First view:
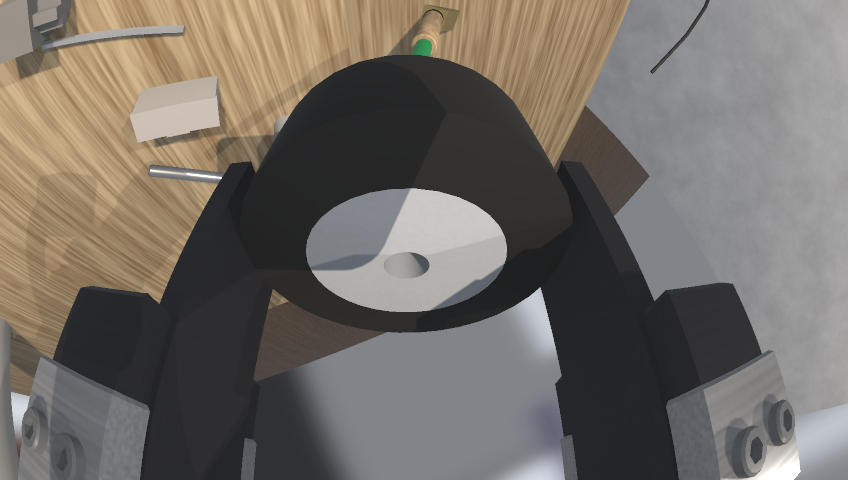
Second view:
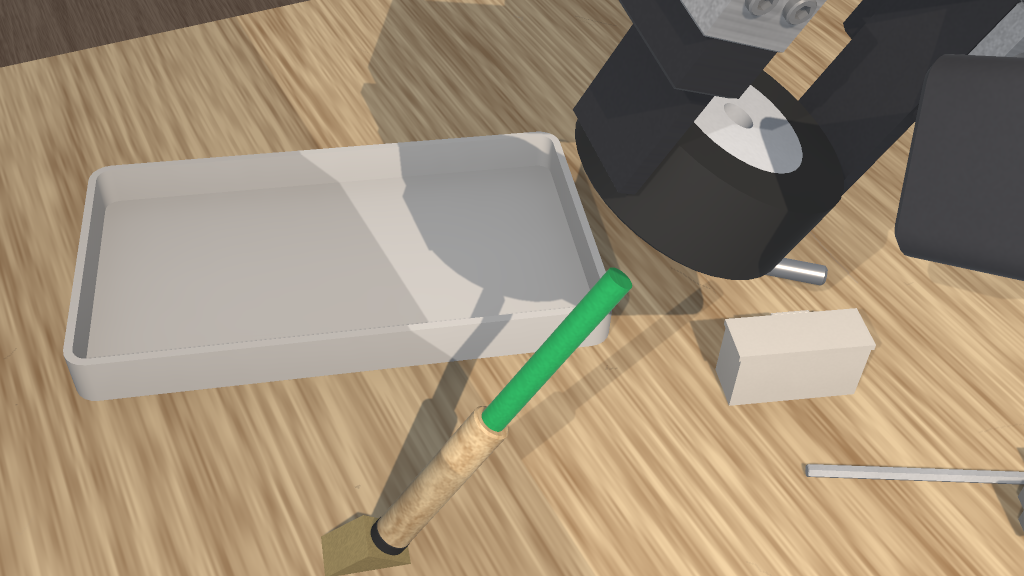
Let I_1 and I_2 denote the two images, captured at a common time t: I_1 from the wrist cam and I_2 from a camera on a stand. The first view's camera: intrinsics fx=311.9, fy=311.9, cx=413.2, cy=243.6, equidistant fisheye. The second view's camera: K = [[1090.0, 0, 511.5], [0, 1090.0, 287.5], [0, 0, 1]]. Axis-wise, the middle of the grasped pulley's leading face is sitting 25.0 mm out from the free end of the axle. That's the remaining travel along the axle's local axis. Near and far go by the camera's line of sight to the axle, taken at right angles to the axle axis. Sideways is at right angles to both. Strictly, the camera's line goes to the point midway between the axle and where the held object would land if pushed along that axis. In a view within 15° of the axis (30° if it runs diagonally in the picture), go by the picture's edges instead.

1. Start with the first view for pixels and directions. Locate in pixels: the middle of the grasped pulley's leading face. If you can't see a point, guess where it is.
(406, 181)

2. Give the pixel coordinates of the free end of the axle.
(403, 108)

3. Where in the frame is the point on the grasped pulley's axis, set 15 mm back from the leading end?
(406, 241)

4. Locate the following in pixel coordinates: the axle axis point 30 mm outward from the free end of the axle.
(379, 192)

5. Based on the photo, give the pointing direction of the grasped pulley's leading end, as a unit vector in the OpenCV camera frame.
[-0.02, -0.77, 0.64]

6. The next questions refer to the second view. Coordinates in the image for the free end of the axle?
(620, 278)

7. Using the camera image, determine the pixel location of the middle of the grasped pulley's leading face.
(679, 186)

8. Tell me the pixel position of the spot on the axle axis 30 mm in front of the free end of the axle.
(710, 176)

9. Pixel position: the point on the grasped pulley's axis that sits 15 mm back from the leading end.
(723, 133)

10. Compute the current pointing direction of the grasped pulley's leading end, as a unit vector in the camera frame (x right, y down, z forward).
[-0.47, 0.62, 0.63]

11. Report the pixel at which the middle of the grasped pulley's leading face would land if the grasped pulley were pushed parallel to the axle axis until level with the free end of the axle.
(604, 271)

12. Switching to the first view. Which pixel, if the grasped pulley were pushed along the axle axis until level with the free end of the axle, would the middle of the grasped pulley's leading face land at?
(420, 113)

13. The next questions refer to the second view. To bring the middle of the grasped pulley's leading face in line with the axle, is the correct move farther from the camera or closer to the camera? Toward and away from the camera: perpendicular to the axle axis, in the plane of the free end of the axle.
Farther

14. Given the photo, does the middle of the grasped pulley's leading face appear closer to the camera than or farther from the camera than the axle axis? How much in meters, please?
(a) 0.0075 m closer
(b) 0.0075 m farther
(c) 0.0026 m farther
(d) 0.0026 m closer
d

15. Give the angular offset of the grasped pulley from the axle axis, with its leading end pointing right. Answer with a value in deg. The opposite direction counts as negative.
1.1

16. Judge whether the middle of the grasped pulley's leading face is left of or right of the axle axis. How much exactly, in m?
Left, 0.0035 m

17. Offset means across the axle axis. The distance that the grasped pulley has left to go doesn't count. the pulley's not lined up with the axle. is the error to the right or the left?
to the left

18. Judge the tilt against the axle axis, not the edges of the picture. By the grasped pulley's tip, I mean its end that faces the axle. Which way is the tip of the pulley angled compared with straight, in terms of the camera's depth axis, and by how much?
Away from the camera, 9.2°

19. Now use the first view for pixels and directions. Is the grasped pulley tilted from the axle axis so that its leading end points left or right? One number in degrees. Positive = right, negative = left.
-7.0

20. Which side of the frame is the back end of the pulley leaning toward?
Right
